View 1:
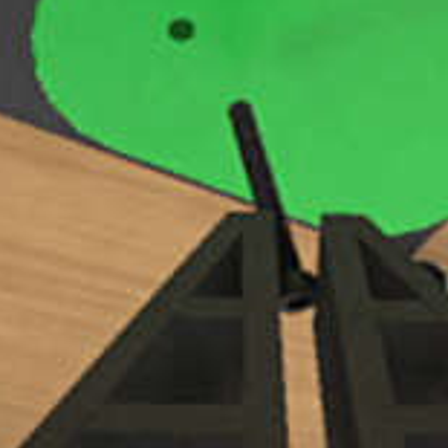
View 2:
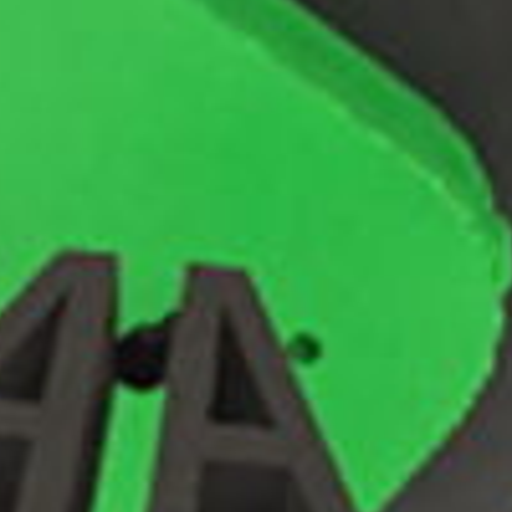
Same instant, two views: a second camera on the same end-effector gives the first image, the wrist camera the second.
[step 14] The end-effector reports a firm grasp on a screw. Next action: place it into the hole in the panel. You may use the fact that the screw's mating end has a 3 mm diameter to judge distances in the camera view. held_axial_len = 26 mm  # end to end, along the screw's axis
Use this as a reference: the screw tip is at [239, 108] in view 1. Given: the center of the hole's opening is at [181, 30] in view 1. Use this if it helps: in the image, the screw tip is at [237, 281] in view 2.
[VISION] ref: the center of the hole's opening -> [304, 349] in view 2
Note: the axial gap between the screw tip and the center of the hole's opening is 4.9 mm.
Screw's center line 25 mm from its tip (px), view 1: [295, 293]
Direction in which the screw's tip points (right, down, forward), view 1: [-0.22, -0.82, 0.53]
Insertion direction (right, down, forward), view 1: [-0.07, -0.76, 0.64]
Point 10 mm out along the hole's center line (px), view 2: [293, 396]
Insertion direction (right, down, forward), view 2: [0.05, -0.40, 0.91]
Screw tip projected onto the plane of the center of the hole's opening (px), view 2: [244, 261]
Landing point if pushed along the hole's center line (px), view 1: [236, 81]
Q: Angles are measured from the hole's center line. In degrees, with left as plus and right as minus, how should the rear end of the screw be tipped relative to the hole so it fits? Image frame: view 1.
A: +8°
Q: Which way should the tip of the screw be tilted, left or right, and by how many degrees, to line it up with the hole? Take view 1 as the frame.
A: Right, 8 degrees
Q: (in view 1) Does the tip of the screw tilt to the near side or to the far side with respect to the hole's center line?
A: Near side
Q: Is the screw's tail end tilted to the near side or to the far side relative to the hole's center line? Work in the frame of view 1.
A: Far side
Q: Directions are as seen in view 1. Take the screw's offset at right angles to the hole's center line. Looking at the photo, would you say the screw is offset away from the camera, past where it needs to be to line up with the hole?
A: Yes
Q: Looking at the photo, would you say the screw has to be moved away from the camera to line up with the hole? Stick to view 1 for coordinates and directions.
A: No
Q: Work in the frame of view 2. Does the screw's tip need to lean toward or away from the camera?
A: It needs to lean toward the camera.
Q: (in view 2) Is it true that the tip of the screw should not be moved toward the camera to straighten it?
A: No
